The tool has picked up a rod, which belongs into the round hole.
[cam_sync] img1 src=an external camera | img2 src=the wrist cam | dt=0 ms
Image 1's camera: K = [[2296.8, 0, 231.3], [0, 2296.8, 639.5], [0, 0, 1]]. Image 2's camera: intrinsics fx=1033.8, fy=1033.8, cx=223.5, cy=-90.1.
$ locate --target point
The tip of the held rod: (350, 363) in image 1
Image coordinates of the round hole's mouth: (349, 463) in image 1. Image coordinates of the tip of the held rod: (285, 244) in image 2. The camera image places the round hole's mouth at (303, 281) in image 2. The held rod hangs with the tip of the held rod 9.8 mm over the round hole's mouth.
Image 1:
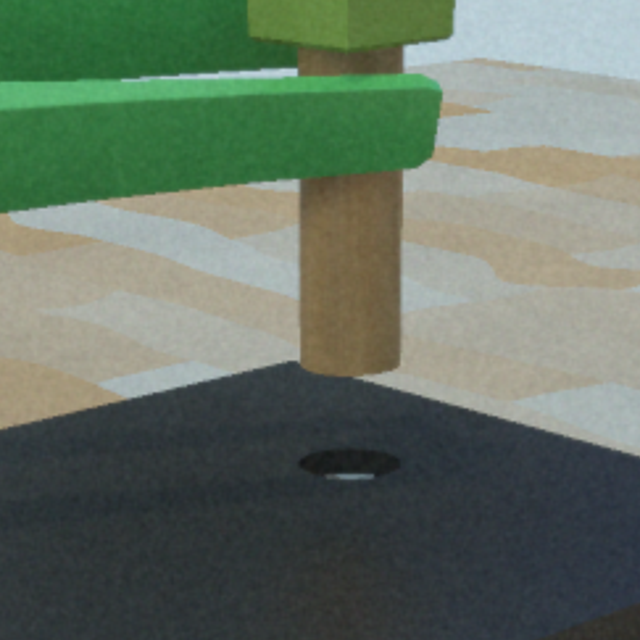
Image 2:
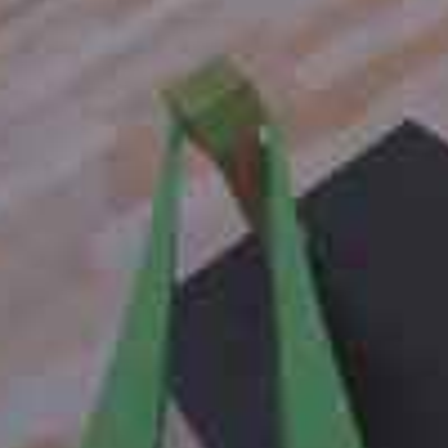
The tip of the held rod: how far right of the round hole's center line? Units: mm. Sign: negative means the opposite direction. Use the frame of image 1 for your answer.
0.0
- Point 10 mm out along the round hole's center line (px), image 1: (350, 361)
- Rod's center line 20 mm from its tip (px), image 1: (350, 148)
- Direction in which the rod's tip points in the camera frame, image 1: [0.02, 0.93, 0.37]
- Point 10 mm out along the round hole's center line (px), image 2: (285, 244)
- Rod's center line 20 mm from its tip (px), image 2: (246, 167)
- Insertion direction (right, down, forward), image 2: [0.39, 0.84, 0.37]
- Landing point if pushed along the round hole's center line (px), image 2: (303, 281)
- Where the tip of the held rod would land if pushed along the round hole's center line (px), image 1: (350, 463)
